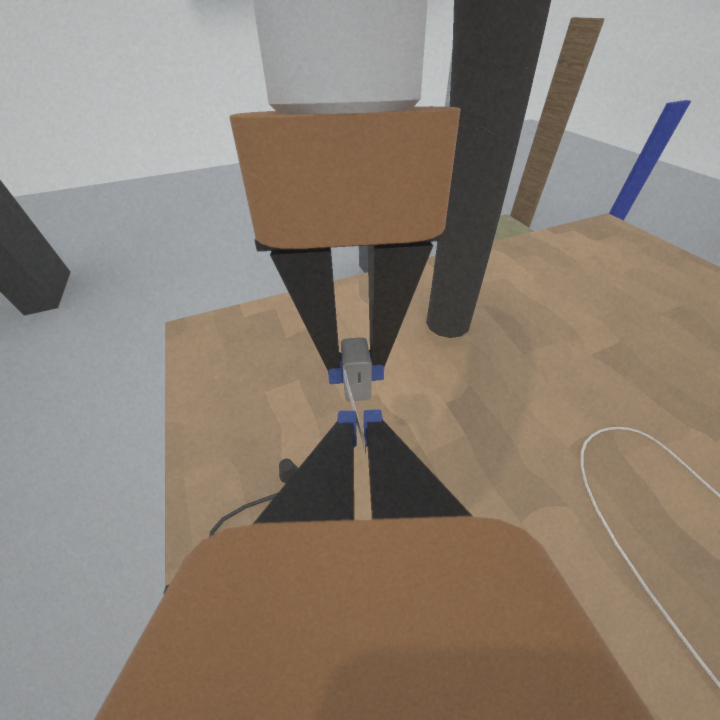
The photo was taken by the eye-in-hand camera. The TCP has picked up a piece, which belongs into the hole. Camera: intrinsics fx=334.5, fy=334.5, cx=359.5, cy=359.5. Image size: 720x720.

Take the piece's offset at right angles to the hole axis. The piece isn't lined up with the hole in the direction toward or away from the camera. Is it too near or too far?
Too near

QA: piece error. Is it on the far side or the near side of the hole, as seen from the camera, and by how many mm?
Near side, 8.1 mm

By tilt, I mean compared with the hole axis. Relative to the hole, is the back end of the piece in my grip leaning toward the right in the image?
Yes

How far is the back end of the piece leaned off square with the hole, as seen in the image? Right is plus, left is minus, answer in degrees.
7.5°

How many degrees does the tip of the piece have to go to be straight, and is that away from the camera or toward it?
1.6°, away from the camera

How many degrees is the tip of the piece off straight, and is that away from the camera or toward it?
1.6°, toward the camera

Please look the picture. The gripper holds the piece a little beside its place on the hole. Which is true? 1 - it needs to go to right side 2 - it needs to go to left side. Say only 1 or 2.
1

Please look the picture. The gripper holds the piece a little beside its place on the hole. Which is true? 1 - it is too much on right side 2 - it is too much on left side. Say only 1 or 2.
2

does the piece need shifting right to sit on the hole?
yes
